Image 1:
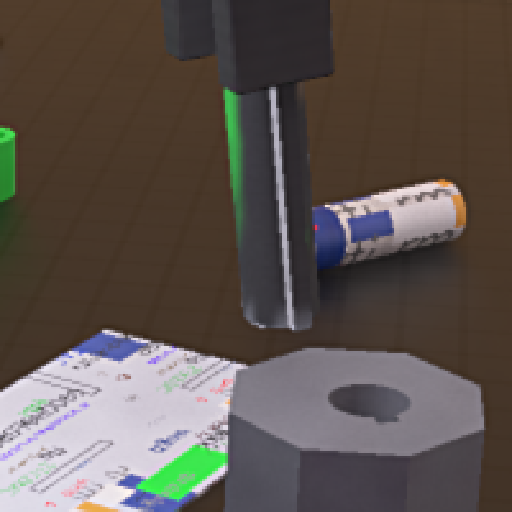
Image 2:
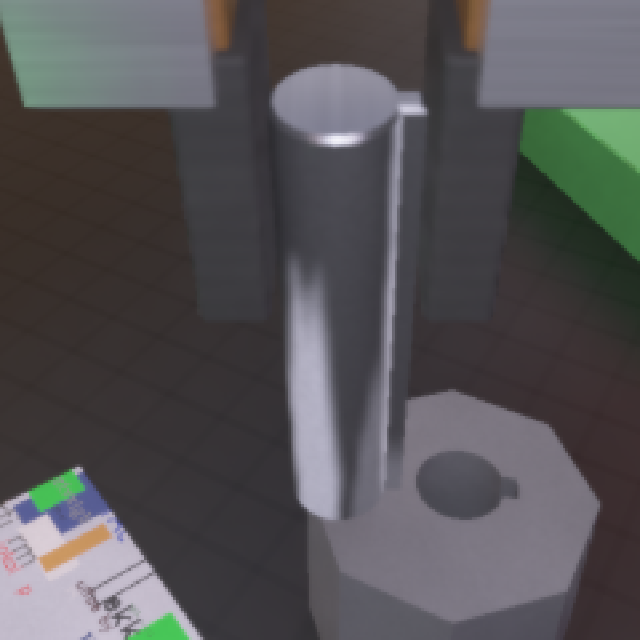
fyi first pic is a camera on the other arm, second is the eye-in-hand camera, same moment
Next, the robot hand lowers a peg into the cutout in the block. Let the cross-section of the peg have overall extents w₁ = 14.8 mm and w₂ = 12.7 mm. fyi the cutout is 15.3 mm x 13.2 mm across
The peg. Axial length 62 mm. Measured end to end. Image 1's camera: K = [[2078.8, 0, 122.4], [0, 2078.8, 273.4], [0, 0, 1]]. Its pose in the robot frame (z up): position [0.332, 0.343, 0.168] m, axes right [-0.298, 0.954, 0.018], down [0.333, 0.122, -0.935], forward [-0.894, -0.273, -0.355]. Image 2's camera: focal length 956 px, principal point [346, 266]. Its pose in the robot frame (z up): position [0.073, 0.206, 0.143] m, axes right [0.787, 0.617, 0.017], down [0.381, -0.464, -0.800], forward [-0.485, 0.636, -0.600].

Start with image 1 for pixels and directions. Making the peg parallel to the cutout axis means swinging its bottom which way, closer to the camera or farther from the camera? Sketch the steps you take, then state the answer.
If it were straight, the peg would be seen about 68° from end-on
It's seen about 66° from end-on
Its tail end leans 68 - 66 = 2° closer to the camera, so its bottom points farther from the camera
Answer: Closer
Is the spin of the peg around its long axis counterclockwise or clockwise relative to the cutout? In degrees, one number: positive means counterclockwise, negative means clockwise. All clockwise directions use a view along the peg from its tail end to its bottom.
+5
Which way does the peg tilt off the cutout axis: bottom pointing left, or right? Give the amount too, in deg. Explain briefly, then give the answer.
Bottom at [281, 313]
30 mm back along its center line: [268, 141]
If it were straight, that would be at [290, 139]
The difference has a component of 21.7 px left
At about 6.26 px/mm, that's 21.7 / 6.26 = 3.5 mm
Its tail end leans asin(3.5 / 30) = 7° that way, so its bottom points right
Answer: 7° right
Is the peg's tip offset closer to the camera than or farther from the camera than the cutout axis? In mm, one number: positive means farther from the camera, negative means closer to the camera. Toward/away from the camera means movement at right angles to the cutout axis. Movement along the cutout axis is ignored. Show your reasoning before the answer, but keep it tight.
Image 1: bottom at [281, 313], cutout at [369, 400]
Image 2: bottom at [339, 481], cutout at [460, 483]
Let g be the gap along the axis, d the offset away from image 1's camera, and s the offset to the right in image 1
s ≈ -14.9 mm
In image 1 it looks 13.3 mm out along the axis: 0.91 g + 0.41 d + 0.01 s = 13.3
In image 2 it looks -16.3 mm across the axis (right is positive): -0.96 d + 0.27 s = -16.3
Solving: g = 9.0 mm, d = 12.8 mm
Answer: +12.8
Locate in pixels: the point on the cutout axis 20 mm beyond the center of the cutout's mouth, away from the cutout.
[376, 284]
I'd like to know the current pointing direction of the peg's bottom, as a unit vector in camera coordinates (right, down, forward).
[0.10, 0.92, 0.38]
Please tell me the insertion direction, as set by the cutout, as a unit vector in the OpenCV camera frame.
[-0.02, 0.93, 0.35]
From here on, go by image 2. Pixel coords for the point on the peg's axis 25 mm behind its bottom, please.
[338, 362]
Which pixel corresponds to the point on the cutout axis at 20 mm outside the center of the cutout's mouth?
[472, 387]
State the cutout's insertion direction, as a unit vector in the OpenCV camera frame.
[-0.02, 0.80, 0.60]
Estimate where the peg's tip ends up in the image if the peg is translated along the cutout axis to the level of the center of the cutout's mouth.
[338, 523]
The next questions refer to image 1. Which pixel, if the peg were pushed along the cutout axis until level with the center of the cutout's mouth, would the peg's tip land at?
[279, 363]
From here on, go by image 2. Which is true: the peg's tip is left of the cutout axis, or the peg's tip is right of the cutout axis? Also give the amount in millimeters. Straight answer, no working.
17.2 mm left
